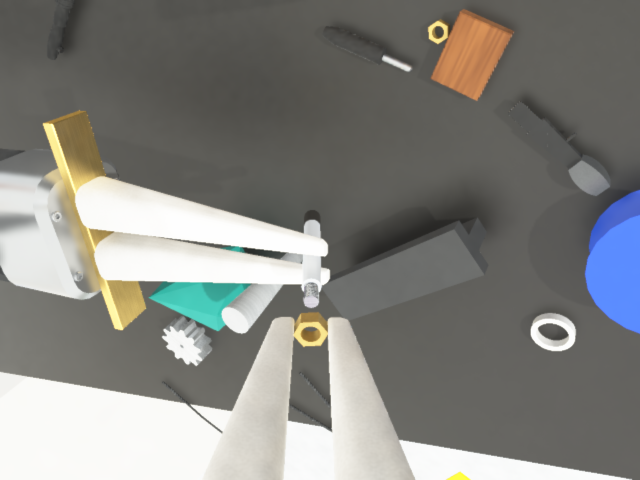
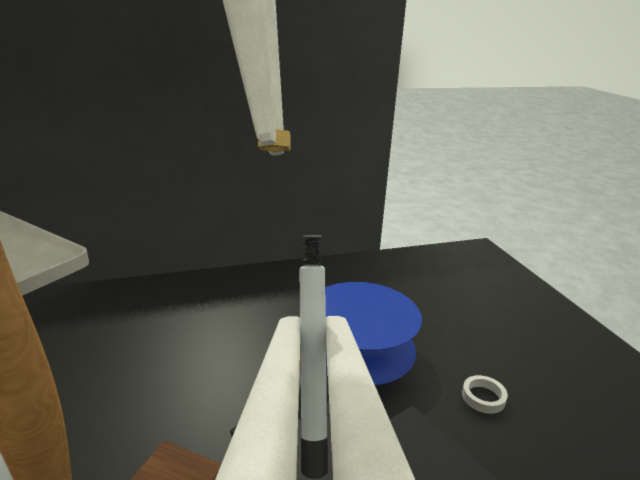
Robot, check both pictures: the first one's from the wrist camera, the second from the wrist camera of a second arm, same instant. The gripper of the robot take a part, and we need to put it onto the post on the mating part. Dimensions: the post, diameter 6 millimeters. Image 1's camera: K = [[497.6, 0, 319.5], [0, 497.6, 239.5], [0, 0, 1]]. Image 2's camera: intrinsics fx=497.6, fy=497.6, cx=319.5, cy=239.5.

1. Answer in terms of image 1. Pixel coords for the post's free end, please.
(311, 301)
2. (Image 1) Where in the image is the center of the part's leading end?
(311, 323)
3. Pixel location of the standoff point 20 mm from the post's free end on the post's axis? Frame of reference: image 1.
(310, 336)
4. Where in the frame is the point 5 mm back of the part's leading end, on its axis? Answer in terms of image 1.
(310, 334)
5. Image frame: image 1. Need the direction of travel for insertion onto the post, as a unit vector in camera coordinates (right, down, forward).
[-0.01, -0.49, 0.87]
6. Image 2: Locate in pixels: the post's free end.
(311, 235)
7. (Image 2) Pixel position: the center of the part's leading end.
(274, 149)
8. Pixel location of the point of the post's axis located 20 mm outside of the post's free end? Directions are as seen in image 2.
(311, 171)
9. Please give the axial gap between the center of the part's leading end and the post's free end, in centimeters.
2.74
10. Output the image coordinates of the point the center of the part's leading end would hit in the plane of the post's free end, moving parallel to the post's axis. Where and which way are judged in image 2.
(275, 236)
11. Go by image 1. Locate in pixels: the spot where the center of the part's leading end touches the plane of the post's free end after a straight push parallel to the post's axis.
(311, 276)
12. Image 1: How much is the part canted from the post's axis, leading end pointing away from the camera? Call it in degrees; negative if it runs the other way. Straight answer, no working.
-1.0
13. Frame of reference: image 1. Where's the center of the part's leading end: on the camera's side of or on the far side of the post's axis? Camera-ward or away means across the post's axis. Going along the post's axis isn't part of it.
Camera's side
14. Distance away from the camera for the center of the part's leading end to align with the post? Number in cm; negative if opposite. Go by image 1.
1.14
